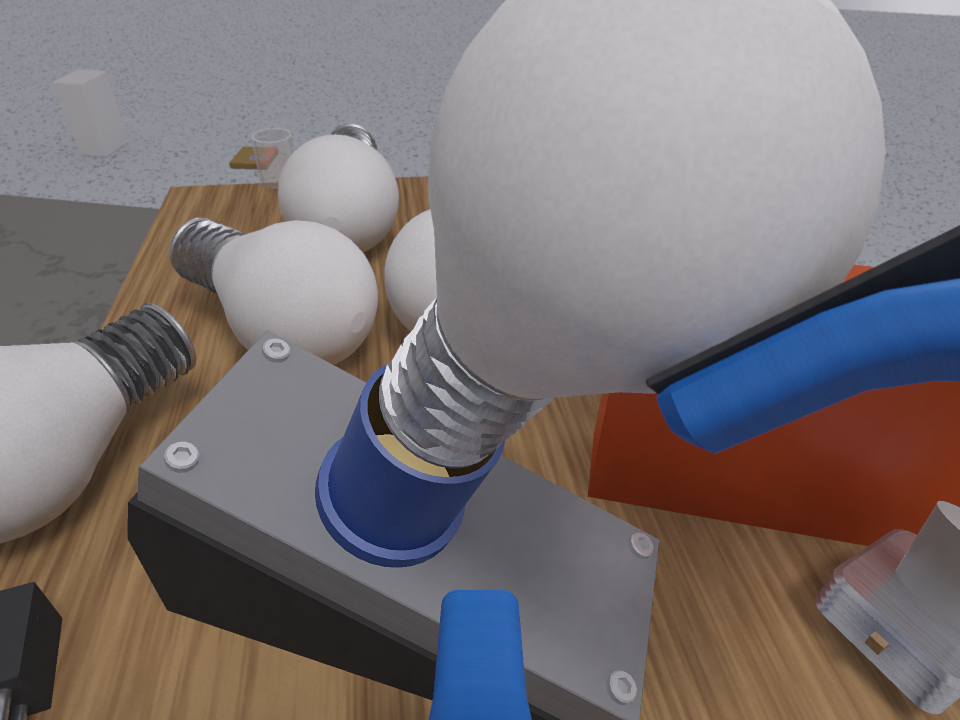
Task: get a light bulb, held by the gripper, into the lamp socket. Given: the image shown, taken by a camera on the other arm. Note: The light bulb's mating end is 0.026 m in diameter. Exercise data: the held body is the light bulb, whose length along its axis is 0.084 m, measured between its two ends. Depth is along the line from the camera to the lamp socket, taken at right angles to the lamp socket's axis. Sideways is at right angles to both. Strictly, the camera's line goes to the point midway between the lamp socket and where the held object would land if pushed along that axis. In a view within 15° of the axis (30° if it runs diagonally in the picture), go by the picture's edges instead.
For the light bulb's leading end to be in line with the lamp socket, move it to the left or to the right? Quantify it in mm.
Left, 0.1 mm

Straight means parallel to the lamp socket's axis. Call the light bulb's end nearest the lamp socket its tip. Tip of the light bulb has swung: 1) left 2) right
1

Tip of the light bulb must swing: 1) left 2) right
2

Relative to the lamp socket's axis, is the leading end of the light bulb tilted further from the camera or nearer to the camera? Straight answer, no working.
Further

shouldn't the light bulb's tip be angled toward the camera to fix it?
yes
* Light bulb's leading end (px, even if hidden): (439, 409)
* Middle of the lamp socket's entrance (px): (435, 416)
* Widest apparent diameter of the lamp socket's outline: 139 px
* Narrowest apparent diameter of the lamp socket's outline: 105 px
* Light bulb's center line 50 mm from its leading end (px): (601, 225)
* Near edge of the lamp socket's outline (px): (407, 465)
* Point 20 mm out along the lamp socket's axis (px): (474, 348)
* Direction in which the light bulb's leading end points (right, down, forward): [-0.48, 0.55, 0.69]
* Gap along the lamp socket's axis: 2.3 mm
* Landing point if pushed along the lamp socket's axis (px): (435, 416)
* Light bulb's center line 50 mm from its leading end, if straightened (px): (562, 194)
